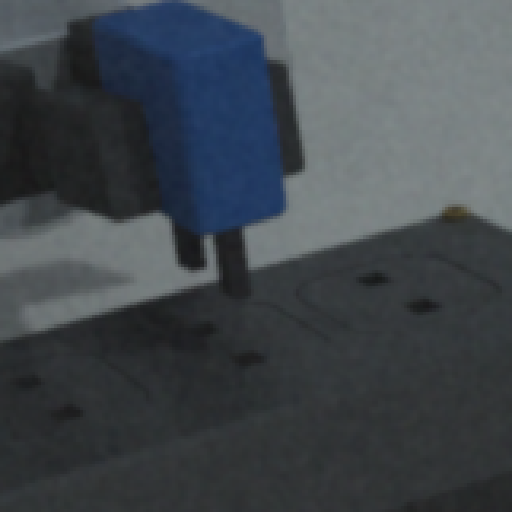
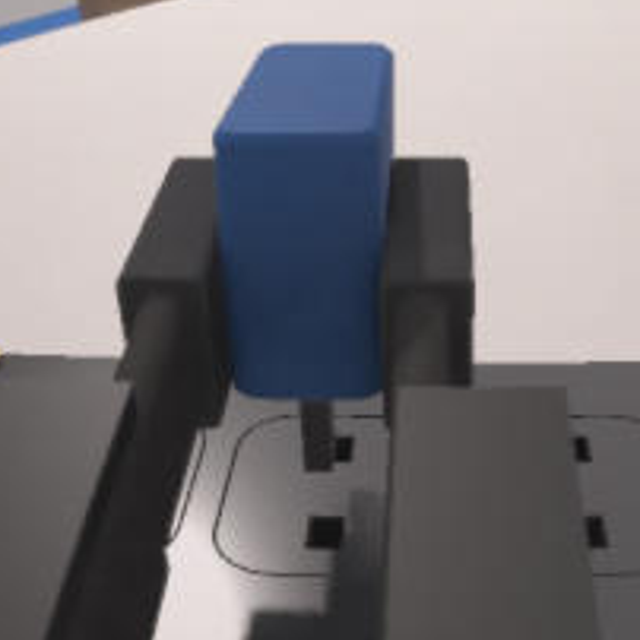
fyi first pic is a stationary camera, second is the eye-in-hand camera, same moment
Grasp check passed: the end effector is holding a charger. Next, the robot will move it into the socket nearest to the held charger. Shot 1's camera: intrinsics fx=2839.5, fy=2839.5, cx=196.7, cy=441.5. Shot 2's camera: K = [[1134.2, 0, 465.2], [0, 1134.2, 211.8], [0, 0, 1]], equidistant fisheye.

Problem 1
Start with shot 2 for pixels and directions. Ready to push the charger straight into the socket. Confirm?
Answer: Yes. It's lined up and straight, so guide it straight in.
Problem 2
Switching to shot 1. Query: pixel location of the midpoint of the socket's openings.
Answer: (224, 343)
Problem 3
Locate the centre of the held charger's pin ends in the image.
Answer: (214, 281)
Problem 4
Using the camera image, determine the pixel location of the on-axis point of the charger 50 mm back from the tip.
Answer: (176, 38)
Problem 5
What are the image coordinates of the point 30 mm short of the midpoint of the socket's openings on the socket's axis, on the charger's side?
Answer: (203, 202)
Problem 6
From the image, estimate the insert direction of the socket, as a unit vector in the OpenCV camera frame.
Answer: [0.15, 0.91, 0.38]
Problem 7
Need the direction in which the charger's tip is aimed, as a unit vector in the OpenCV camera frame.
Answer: [0.15, 0.91, 0.38]
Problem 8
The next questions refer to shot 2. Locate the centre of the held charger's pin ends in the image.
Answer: (327, 419)
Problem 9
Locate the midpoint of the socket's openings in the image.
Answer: (331, 488)
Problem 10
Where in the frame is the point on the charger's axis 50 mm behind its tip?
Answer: (313, 101)
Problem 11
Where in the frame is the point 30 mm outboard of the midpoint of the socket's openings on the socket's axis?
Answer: (321, 321)
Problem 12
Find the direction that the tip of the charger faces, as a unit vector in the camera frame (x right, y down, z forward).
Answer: [-0.01, 0.92, 0.39]
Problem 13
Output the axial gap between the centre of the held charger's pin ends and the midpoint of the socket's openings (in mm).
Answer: 13 mm
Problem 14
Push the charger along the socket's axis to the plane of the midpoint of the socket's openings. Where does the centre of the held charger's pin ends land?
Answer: (331, 489)
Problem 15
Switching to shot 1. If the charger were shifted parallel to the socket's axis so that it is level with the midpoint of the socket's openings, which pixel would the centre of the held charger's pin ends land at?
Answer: (224, 343)
